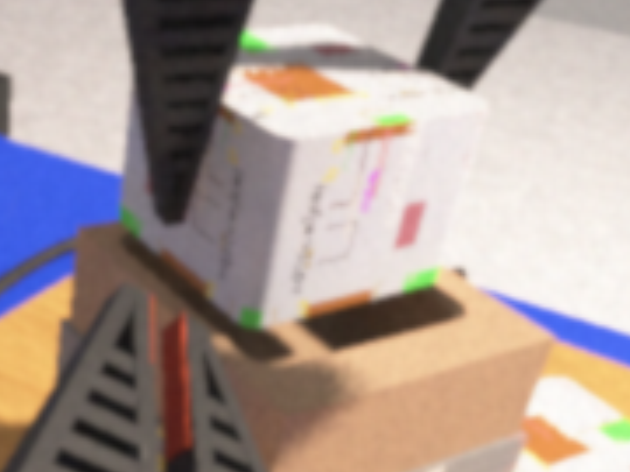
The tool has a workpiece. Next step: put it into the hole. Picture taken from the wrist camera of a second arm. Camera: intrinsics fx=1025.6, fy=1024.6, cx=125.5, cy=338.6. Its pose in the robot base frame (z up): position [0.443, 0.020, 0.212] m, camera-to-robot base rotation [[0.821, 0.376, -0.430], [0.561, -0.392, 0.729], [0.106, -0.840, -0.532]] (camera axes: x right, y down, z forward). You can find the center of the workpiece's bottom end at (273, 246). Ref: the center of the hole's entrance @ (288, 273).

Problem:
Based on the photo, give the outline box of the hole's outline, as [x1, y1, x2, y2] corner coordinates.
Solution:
[118, 205, 468, 364]
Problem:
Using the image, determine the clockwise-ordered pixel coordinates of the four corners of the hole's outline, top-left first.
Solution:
(118, 237), (306, 205), (468, 311), (264, 364)
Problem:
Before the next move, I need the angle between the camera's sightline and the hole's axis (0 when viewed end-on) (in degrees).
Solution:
63°
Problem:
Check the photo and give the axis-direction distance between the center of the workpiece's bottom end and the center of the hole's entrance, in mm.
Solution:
4.0 mm
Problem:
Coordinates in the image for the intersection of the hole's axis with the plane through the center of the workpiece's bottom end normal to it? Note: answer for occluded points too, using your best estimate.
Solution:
(292, 258)
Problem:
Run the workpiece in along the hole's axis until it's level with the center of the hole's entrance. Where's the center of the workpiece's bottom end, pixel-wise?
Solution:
(270, 260)
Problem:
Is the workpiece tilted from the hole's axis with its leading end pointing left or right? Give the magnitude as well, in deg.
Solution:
right, 1°
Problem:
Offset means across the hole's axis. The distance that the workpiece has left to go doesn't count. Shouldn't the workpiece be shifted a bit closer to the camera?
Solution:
Yes
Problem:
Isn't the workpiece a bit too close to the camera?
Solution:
No
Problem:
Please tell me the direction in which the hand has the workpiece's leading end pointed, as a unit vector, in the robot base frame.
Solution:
[0.00, 0.03, -1.00]
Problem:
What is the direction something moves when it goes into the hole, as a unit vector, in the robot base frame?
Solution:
[0.00, 0.00, -1.00]
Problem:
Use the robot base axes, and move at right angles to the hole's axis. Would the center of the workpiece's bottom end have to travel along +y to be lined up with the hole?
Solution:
no
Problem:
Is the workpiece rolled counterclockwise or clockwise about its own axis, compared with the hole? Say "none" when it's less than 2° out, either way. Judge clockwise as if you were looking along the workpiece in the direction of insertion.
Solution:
none
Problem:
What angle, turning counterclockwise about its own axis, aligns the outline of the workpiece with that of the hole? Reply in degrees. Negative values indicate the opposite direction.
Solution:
0
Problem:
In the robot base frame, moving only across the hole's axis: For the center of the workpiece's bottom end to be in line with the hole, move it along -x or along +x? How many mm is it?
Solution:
+x, 6.5 mm
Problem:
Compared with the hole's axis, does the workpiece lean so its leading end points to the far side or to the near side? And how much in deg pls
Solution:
far side, 1°
